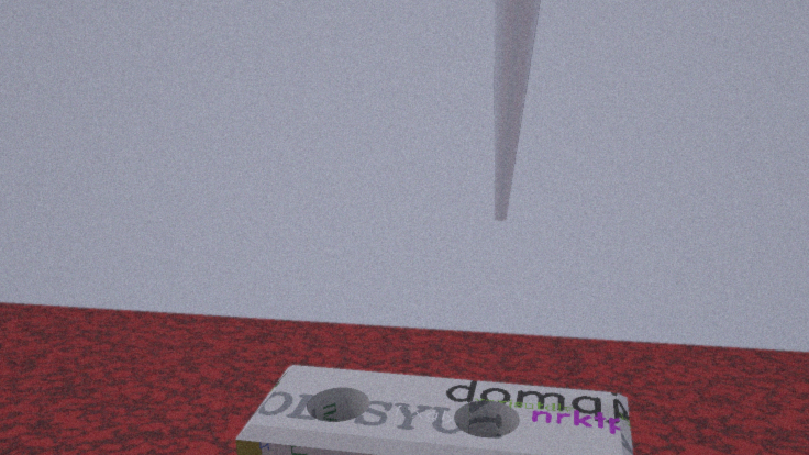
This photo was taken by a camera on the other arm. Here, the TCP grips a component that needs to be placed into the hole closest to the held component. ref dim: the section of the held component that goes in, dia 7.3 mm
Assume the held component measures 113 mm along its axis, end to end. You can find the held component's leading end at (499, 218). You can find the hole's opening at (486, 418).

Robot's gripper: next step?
Swing the component's tail end 4° to the left, pivoting on its tip. Move the component 1 mm to the left and 3 mm toward the viewer. Then push it straight in.
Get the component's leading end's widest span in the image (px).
12 px
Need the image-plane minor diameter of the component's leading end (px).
4 px
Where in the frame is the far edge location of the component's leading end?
(499, 216)
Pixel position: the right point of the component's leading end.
(505, 219)
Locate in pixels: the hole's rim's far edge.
(487, 400)
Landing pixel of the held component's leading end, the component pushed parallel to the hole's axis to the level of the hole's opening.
(497, 403)
